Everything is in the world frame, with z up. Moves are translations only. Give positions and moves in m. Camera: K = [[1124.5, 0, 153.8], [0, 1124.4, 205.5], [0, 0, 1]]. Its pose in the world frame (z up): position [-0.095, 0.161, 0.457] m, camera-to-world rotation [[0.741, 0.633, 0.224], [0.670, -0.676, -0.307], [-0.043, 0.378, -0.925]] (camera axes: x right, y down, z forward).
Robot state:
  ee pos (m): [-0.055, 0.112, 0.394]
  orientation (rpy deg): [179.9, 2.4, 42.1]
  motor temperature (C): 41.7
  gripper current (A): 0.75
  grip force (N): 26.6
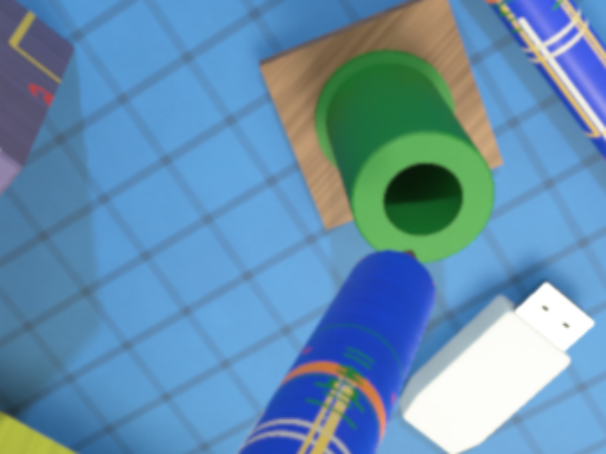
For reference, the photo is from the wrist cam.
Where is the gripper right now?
[-0.055, 0.112, 0.394]
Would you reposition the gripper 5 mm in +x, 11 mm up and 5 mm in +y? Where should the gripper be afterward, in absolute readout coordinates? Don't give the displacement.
[-0.050, 0.117, 0.405]
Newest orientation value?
[179.9, 2.4, 42.1]
